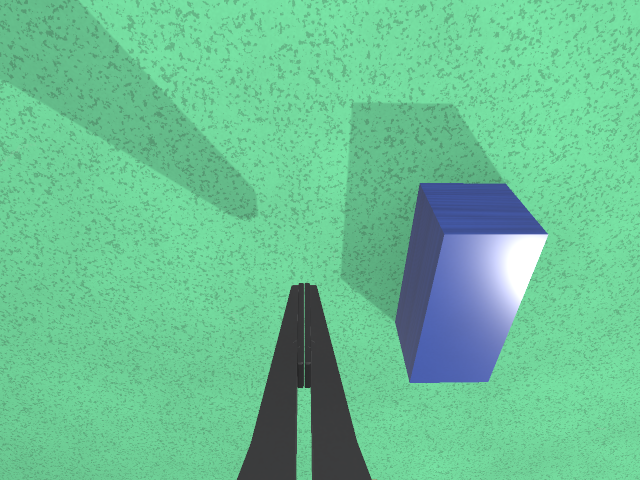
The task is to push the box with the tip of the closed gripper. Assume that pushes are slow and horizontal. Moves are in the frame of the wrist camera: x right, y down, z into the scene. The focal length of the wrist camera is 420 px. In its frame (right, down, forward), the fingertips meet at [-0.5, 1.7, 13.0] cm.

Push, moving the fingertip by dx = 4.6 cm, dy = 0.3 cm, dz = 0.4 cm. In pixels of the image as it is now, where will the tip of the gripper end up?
[449, 303]

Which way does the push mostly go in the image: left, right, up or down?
right

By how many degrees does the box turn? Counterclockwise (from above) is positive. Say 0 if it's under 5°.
0

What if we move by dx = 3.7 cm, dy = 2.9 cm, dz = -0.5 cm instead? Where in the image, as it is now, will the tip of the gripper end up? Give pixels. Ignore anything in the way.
[426, 393]

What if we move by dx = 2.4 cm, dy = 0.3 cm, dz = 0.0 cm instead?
[382, 304]

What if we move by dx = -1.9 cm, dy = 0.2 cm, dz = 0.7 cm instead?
[246, 299]

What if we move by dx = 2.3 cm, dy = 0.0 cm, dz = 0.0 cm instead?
[378, 294]

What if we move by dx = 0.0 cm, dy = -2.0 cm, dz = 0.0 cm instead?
[302, 231]
